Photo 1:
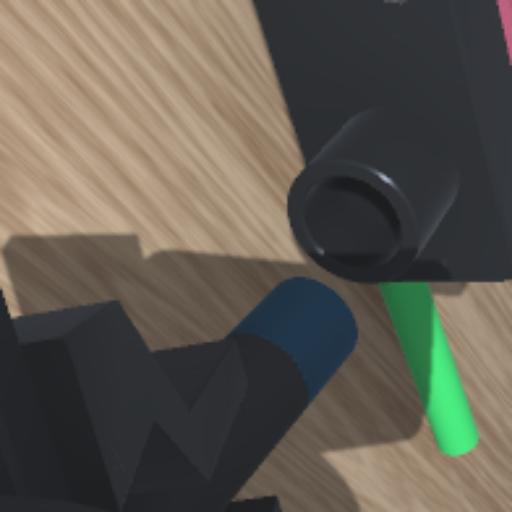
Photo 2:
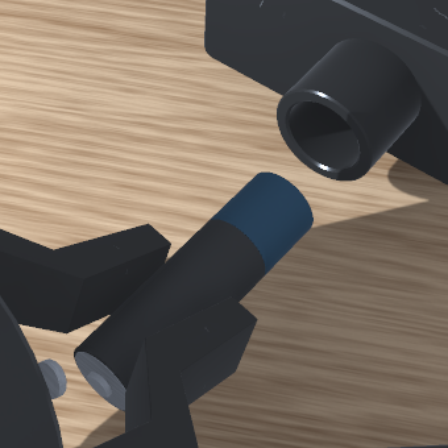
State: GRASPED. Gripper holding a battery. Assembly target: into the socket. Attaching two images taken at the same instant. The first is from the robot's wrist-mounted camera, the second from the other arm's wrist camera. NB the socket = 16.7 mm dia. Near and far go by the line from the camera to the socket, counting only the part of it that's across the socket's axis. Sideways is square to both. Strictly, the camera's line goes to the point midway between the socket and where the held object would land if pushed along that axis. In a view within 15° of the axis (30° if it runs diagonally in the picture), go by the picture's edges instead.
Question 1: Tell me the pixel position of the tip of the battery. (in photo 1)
(314, 319)
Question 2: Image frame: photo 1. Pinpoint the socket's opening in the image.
(350, 224)
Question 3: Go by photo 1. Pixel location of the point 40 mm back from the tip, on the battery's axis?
(144, 507)
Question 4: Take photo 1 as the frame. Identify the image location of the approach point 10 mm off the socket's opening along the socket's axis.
(323, 258)
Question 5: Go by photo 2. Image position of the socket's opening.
(321, 137)
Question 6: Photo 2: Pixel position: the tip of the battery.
(283, 200)
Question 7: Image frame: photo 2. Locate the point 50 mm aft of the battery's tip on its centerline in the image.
(102, 381)
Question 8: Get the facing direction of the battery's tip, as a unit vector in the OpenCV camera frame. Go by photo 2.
[0.67, -0.57, 0.47]
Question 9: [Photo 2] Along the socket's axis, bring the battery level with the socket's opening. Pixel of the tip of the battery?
(340, 140)
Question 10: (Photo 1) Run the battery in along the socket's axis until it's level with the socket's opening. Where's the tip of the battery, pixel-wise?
(367, 247)
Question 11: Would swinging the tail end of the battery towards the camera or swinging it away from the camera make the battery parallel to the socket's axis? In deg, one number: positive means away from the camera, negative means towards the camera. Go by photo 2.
-4
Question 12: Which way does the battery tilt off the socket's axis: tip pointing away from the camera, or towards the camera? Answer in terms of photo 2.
Towards
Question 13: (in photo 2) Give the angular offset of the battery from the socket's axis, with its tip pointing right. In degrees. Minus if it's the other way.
1
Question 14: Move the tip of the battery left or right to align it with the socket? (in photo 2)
Left
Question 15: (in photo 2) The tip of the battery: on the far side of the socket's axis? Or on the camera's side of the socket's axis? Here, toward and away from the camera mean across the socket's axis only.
Camera's side
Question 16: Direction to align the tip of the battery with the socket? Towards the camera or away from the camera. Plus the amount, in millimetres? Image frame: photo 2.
Away, 3.2 mm
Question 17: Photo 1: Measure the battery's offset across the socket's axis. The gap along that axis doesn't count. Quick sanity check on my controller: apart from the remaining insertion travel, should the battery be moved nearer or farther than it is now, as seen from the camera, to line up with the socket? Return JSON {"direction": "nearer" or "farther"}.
{"direction": "nearer"}
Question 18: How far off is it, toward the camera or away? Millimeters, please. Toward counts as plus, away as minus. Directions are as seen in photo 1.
-1.5 mm
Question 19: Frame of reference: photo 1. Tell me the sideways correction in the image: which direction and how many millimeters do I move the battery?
Left, 4.2 mm
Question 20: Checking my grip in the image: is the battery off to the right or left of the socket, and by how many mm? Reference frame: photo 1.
Right, 4.2 mm
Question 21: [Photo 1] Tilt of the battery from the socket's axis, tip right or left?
Right
